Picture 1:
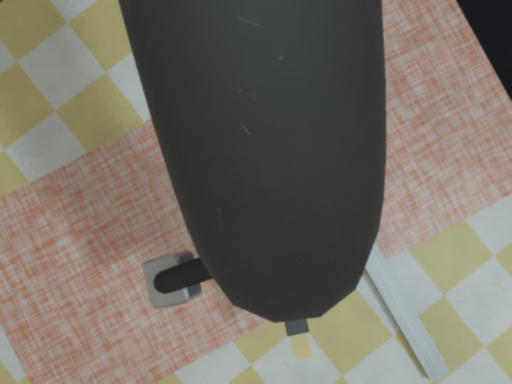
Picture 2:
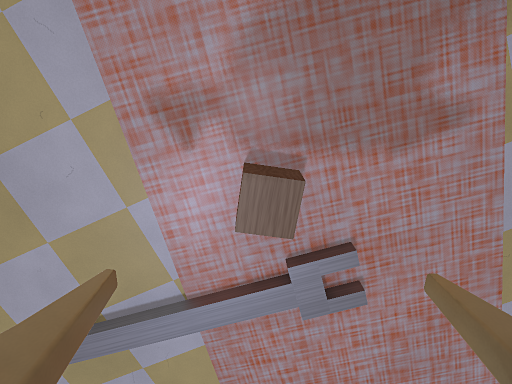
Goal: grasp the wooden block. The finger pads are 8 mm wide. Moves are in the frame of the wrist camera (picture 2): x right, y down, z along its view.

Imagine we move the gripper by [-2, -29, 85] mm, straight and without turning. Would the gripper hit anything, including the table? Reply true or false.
true

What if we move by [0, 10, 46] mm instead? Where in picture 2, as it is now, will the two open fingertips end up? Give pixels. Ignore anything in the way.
[158, 271] and [375, 274]

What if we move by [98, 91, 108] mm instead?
[327, 365] and [480, 366]

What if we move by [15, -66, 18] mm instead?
[174, 102] and [438, 110]
